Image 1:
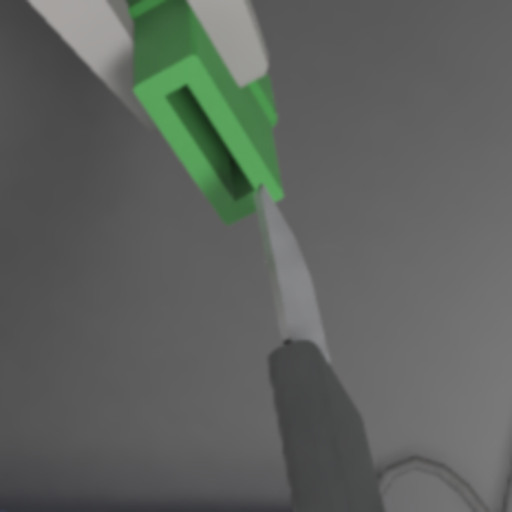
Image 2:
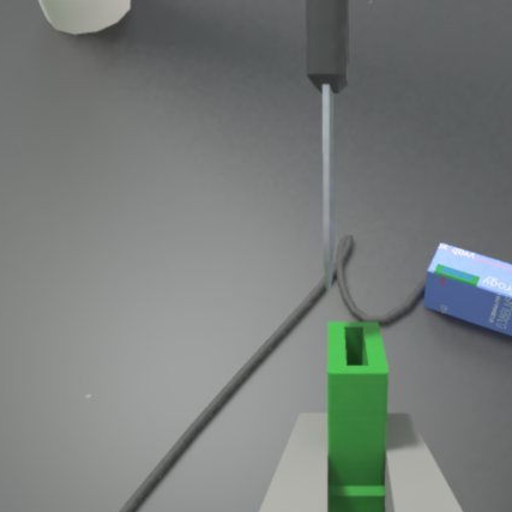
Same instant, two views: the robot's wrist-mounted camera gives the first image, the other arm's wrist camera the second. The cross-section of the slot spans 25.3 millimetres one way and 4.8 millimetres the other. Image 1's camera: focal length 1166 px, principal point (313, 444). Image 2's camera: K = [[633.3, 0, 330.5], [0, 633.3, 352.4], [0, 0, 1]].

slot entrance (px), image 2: (355, 344)
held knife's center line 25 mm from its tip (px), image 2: (328, 180)
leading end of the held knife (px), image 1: (277, 211)
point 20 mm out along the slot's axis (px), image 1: (217, 204)
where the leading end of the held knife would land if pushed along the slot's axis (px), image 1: (272, 179)
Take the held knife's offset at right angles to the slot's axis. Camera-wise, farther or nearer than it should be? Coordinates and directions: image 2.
Farther
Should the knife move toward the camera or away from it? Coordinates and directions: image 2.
toward
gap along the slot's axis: 11 mm
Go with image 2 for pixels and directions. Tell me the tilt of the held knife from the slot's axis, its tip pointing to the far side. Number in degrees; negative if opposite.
-4
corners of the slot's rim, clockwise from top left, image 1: (164, 96), (187, 83), (256, 190), (234, 201)
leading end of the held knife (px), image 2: (329, 285)
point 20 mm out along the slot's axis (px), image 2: (356, 261)
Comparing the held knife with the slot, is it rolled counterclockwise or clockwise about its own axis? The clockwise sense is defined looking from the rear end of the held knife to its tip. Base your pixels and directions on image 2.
clockwise
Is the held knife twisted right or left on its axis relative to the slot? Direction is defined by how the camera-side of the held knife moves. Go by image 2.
left
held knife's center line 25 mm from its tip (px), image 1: (297, 301)
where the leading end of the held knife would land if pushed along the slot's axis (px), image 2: (329, 327)
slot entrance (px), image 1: (211, 144)
